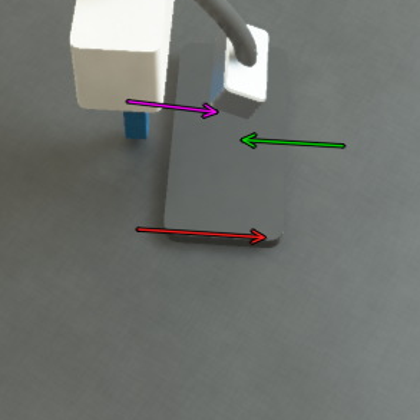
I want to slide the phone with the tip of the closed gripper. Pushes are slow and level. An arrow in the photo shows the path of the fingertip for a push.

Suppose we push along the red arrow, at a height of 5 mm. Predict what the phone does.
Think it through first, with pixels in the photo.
The push goes from [137, 229] to [263, 237].
In the photo, it goes mostly right.
The center of mass is at [228, 139].
The push's line passes below the center of mass.
Pushing right, below the center of mass, turns it counterclockwise.
Answer: It slides, and turns counterclockwise by about 35° (seen from above).
